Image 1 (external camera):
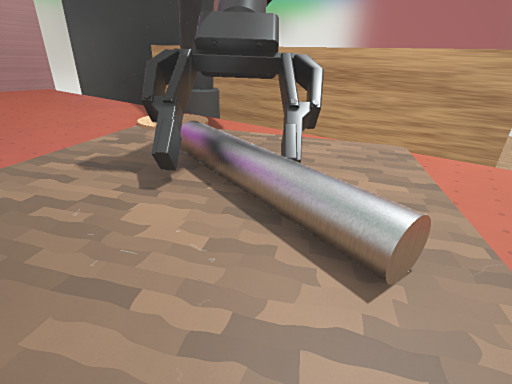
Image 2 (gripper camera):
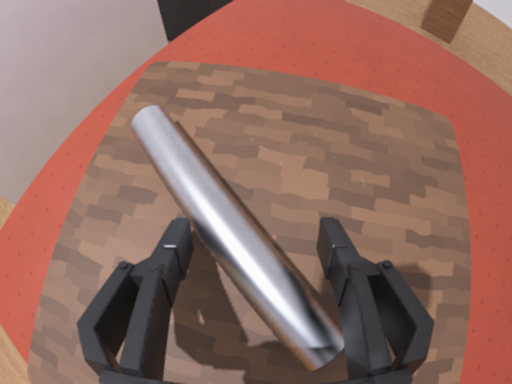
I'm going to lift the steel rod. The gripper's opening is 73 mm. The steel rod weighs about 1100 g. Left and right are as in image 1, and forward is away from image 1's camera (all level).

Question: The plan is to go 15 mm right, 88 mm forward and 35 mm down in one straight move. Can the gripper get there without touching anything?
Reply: No.
